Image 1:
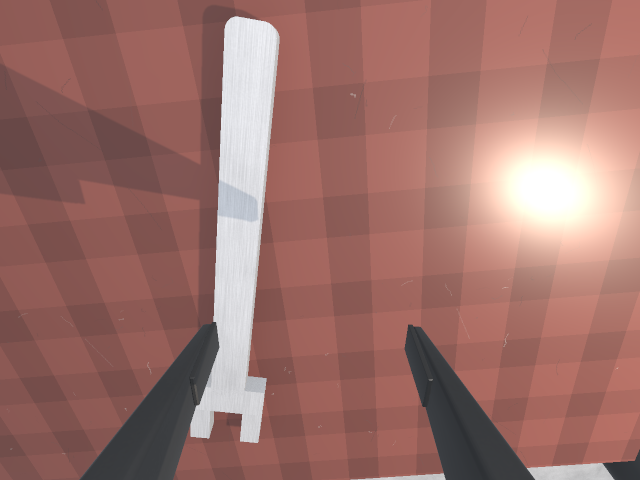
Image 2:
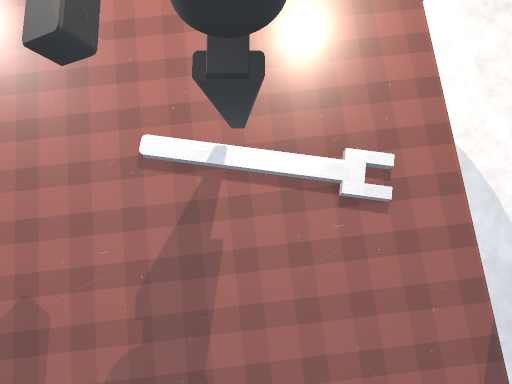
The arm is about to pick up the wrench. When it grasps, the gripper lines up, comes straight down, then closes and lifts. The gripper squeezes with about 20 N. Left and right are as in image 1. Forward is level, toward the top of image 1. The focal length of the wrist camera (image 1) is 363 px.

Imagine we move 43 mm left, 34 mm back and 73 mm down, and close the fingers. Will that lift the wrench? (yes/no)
yes
